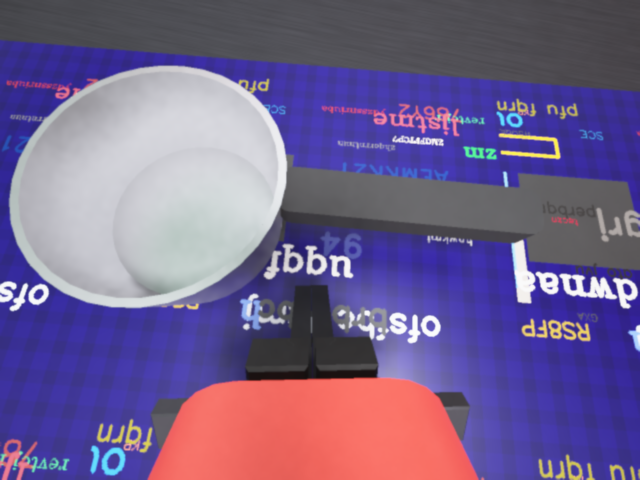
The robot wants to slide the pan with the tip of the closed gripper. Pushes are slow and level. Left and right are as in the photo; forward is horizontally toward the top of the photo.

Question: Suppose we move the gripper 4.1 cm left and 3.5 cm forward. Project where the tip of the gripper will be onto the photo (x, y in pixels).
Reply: [230, 231]

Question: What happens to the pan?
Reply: It slides along with almost no turn.

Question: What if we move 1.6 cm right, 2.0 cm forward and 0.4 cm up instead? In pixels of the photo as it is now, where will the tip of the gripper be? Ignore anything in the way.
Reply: [344, 260]

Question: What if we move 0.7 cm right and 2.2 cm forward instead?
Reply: [325, 256]
